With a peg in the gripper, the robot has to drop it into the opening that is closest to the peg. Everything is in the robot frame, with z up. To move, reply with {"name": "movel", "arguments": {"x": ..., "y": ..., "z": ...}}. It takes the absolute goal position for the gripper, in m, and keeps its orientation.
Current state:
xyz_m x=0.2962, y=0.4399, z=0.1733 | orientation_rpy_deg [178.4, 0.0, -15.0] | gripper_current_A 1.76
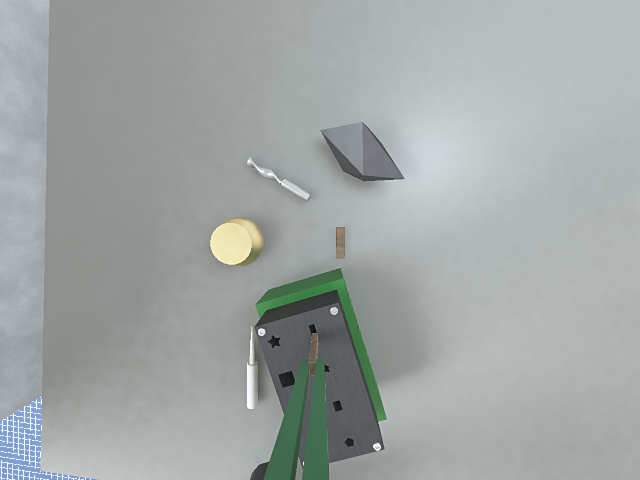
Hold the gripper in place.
{"name": "movel", "arguments": {"x": 0.2962, "y": 0.4399, "z": 0.1733}}
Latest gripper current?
1.76 A
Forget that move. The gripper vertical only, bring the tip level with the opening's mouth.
{"name": "movel", "arguments": {"x": 0.2962, "y": 0.4399, "z": 0.1728}}
